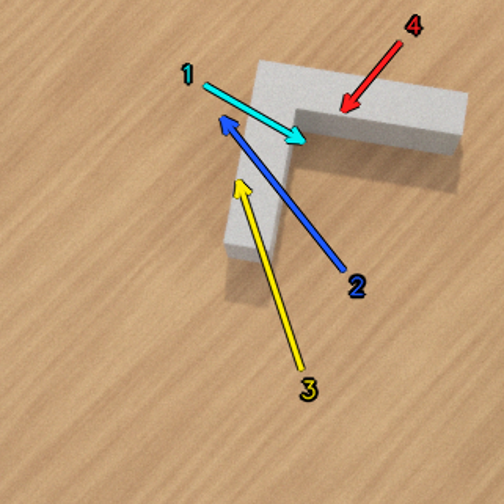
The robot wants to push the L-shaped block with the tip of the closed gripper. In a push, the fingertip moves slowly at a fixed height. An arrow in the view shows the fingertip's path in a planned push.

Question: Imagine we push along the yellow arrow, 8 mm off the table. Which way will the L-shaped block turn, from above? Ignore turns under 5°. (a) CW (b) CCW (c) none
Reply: a
